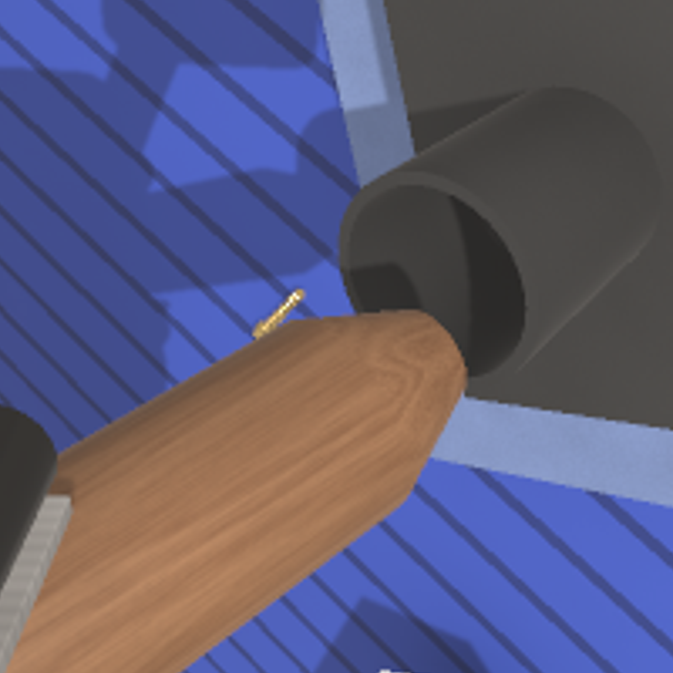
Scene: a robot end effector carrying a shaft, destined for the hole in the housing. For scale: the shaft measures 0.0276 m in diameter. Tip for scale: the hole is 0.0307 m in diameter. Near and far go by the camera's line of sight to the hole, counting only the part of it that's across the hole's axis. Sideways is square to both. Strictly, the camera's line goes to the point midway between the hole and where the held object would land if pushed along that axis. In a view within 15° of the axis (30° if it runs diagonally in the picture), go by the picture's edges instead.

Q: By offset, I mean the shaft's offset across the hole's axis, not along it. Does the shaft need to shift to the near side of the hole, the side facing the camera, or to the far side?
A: far
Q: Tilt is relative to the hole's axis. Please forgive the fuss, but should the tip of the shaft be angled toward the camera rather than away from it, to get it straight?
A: No
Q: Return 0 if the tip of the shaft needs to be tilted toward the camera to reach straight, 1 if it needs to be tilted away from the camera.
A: 1
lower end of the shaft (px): [430, 354]
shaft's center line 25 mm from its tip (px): [285, 450]
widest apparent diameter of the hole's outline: 211 px
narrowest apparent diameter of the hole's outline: 154 px
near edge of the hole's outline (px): [495, 231]
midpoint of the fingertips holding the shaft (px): [8, 619]
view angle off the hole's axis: 43.1°
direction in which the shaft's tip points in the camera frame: [0.74, -0.41, 0.54]
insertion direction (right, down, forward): [0.57, -0.37, 0.73]
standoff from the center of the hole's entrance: 10.2 mm
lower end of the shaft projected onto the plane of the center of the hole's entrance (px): [469, 321]
